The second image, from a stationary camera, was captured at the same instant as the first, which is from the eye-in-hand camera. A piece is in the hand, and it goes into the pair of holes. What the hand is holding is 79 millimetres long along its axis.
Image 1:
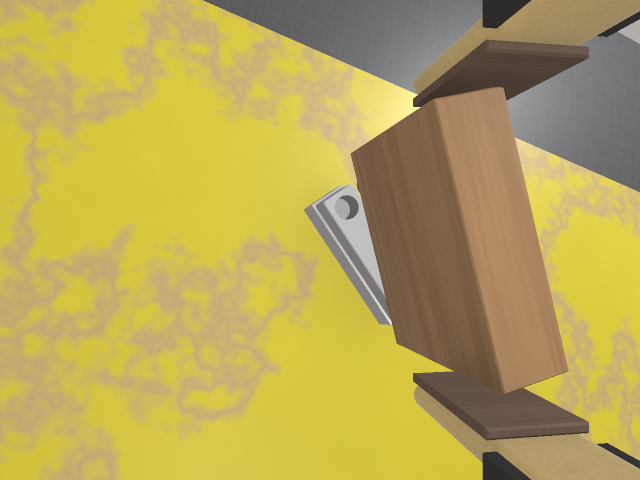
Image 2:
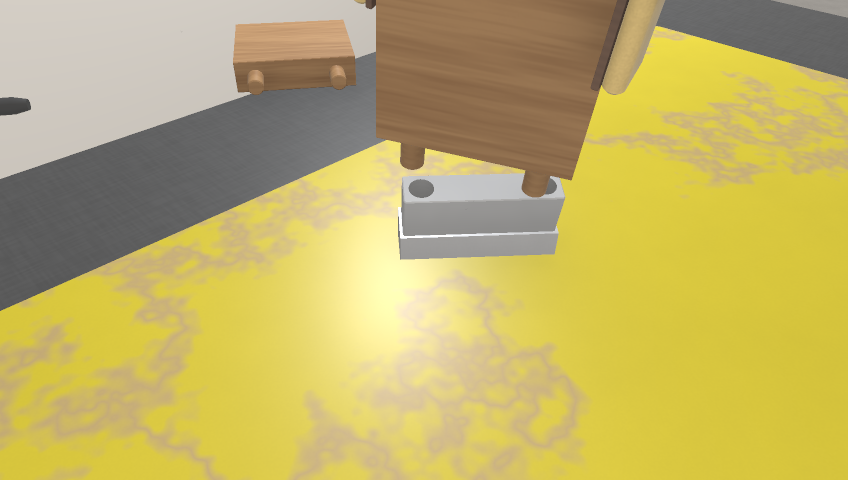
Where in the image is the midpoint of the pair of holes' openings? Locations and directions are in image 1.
x=379, y=256
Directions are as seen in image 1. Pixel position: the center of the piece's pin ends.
x=381, y=243
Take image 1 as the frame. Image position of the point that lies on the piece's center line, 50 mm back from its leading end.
x=443, y=241
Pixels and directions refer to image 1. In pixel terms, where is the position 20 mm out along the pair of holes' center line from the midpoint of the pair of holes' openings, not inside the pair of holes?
x=395, y=258
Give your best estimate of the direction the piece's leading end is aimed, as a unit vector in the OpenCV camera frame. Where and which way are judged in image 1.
[-0.23, 0.02, 0.97]
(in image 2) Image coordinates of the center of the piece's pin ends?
x=471, y=176
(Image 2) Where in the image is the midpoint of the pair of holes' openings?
x=483, y=186
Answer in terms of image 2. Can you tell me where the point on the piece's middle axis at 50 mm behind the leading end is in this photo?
x=490, y=53
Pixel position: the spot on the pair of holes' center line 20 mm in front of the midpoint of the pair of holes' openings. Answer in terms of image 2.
x=490, y=146
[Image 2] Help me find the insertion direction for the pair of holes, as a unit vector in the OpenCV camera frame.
[-0.04, 0.62, 0.78]
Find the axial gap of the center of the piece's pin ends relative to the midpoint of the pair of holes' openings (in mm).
2.4 mm
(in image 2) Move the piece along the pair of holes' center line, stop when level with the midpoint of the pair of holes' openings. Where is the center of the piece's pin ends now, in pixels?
x=471, y=181
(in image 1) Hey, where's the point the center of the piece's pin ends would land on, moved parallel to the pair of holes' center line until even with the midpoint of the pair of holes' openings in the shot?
x=379, y=243
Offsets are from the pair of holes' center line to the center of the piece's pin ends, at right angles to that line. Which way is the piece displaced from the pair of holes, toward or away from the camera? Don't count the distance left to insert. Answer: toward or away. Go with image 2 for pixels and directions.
away
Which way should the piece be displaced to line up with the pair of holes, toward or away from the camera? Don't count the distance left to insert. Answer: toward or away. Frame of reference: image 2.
toward
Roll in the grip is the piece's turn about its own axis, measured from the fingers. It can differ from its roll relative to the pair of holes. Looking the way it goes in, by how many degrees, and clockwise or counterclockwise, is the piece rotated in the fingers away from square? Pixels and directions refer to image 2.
It's rotated 14.0° counterclockwise away from square.
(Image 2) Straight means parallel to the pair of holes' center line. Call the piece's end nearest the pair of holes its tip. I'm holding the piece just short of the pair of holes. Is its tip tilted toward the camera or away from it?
Toward the camera.
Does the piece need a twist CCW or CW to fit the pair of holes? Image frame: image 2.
It needs a 19.9° twist CCW.
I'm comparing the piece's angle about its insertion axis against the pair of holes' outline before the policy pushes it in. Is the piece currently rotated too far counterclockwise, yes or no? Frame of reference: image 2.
No.
